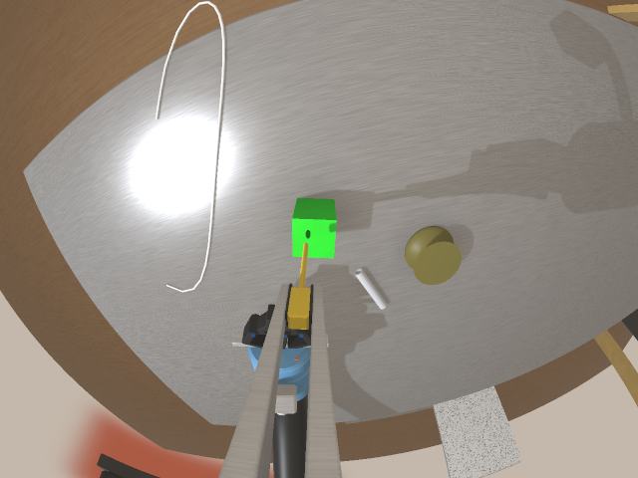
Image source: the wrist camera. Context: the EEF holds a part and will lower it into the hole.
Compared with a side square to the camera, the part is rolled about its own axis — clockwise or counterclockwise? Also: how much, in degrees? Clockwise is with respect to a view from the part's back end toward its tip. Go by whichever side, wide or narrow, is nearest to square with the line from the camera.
Hard to tell from this view: probably between 20° clockwise and 8° counterclockwise. A closer look or another angle would help.
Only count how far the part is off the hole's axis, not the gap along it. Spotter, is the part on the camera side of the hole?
Yes
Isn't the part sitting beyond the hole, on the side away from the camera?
No
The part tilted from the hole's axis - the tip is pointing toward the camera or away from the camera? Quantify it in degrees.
0°
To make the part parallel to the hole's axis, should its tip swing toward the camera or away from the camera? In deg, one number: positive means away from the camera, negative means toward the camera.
0
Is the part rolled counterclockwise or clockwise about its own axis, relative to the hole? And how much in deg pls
Can't tell exactly from this view: somewhere between 7° clockwise and 21° counterclockwise. A closer look or another angle would help.
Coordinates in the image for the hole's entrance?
(308, 234)
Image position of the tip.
(306, 246)
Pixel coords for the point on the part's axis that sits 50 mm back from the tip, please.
(301, 291)
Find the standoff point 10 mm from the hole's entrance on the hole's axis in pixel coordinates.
(307, 240)
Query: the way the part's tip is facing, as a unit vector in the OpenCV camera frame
[0.01, -0.49, 0.87]
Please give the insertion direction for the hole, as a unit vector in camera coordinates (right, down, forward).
[0.01, -0.49, 0.87]
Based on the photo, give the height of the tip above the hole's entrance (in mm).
23 mm
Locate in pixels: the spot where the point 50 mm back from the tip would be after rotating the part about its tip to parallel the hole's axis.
(301, 291)
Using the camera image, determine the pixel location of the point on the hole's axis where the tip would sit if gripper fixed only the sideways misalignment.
(306, 249)
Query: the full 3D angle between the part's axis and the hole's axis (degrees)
0°
